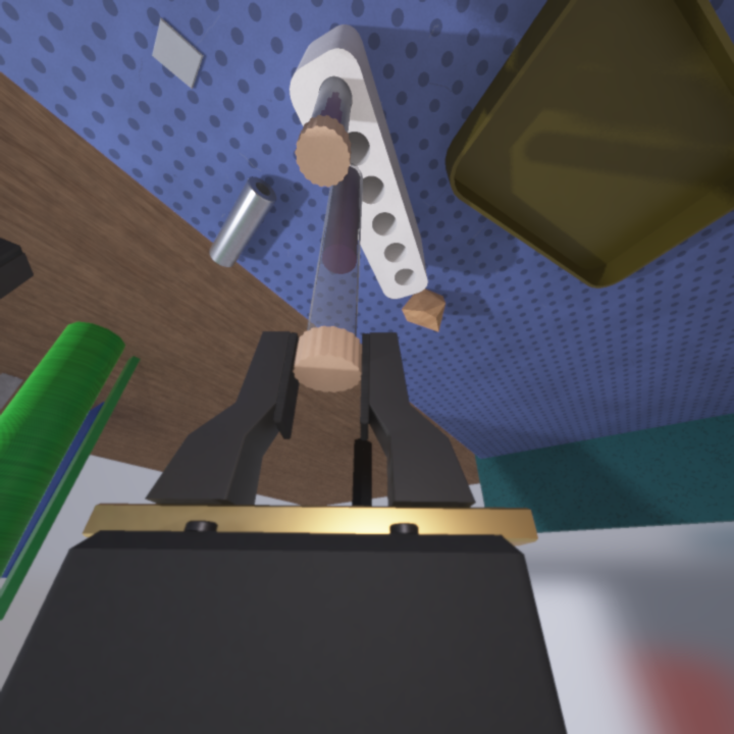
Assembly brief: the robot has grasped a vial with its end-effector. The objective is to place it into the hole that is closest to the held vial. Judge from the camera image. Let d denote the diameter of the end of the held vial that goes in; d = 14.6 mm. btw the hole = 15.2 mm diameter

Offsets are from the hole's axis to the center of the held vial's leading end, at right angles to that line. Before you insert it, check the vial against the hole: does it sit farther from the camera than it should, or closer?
Farther
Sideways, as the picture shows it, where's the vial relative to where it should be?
Too far left
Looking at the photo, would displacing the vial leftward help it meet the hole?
No
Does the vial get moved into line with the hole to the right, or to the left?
right
